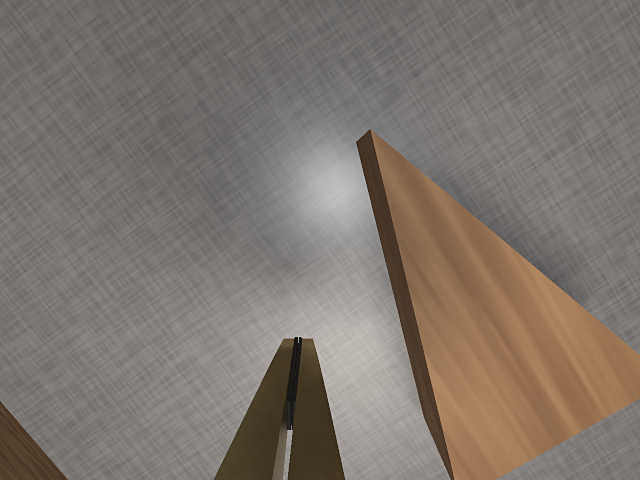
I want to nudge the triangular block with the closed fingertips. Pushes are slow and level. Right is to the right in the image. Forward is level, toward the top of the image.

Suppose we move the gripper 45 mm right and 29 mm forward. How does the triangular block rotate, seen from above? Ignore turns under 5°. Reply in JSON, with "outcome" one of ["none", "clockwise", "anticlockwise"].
{"outcome": "clockwise"}

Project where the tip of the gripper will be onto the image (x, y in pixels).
(442, 260)
